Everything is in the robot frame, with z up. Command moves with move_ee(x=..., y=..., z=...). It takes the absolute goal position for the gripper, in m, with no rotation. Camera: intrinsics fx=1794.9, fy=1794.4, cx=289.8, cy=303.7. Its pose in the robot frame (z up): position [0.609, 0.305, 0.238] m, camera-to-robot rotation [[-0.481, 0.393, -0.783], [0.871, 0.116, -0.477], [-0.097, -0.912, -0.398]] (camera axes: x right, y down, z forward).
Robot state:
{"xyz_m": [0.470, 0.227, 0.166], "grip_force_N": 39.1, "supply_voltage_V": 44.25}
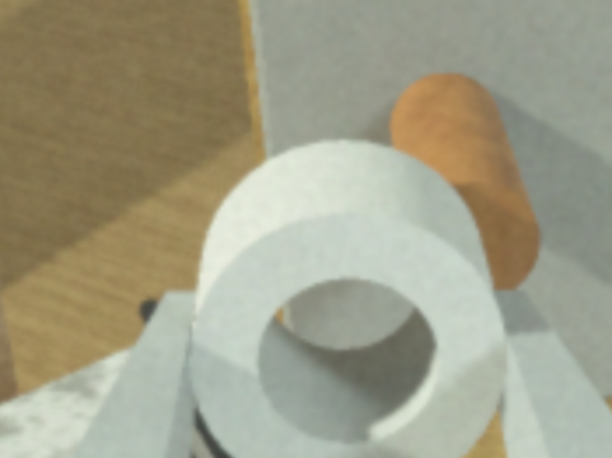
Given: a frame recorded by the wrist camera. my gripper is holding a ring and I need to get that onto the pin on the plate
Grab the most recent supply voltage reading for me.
44.25 V
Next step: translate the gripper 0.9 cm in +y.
move_ee(x=0.470, y=0.236, z=0.166)
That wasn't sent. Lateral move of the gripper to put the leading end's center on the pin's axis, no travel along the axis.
move_ee(x=0.464, y=0.239, z=0.168)
